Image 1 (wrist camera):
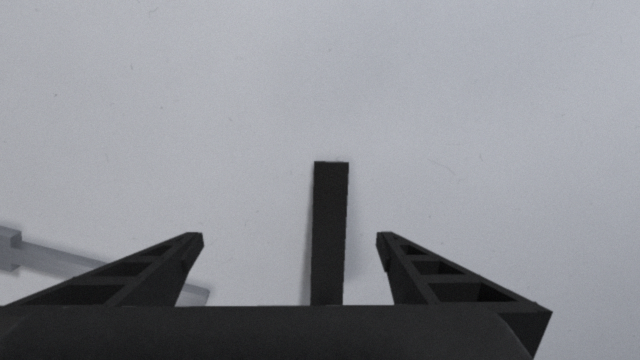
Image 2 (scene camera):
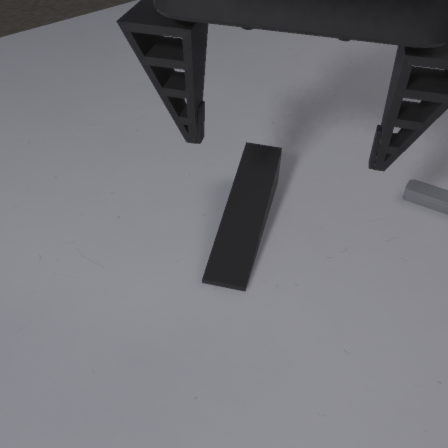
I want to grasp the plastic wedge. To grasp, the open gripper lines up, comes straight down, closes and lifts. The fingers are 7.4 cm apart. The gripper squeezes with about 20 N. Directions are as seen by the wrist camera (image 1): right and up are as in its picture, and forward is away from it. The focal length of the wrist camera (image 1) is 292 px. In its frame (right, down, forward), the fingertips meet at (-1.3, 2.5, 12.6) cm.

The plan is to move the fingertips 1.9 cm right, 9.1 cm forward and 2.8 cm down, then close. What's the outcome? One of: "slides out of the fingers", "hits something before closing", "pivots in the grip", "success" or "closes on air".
success

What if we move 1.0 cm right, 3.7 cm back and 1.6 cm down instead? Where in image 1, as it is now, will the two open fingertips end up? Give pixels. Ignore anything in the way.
(187, 316) and (431, 314)

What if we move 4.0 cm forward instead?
(232, 224) and (362, 224)
